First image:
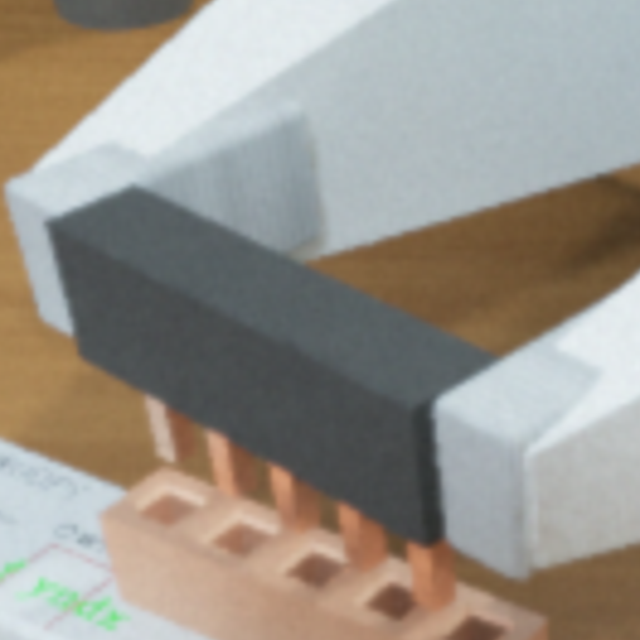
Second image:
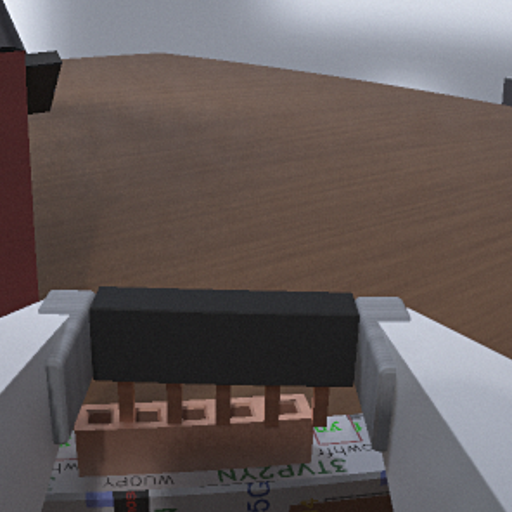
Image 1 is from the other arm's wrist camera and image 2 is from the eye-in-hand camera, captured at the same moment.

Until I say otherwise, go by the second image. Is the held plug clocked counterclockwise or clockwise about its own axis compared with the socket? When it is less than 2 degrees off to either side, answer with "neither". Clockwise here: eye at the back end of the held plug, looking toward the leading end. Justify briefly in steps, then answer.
Across its leading end, its midline runs from [120, 418] to [325, 423]
Matched to the socket, that would run from [119, 426] to [323, 414]
So it's rolled about 9° clockwise
Answer: clockwise

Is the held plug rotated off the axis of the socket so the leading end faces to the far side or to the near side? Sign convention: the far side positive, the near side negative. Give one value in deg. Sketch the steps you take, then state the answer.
If it were straight, the held plug would be seen about 58° from end-on
It's seen about 58° from end-on
Its back end leans 58 - 58 = 0°
Answer: 0

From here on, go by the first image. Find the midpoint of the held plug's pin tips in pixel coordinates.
[300, 523]

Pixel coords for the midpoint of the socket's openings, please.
[316, 564]

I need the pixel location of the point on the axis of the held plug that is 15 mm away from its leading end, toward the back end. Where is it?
[274, 366]

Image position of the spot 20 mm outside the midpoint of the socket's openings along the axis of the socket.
[280, 347]

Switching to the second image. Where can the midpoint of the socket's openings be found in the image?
[193, 412]

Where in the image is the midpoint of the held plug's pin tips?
[223, 421]

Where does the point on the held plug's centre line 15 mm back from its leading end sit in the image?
[224, 340]

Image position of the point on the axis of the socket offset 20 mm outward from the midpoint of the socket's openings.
[193, 304]

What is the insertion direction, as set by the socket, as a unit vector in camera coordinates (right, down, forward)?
[-0.03, 0.94, 0.33]

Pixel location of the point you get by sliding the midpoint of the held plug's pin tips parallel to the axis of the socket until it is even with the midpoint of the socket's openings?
[222, 422]

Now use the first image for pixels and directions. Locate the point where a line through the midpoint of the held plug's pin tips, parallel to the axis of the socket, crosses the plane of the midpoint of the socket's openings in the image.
[301, 525]

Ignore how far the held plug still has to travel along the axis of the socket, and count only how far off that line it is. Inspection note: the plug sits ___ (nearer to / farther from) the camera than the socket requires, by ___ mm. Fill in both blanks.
Farther from, 5.8 mm

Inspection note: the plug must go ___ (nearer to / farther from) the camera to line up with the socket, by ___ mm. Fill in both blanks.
Nearer to, 5.8 mm
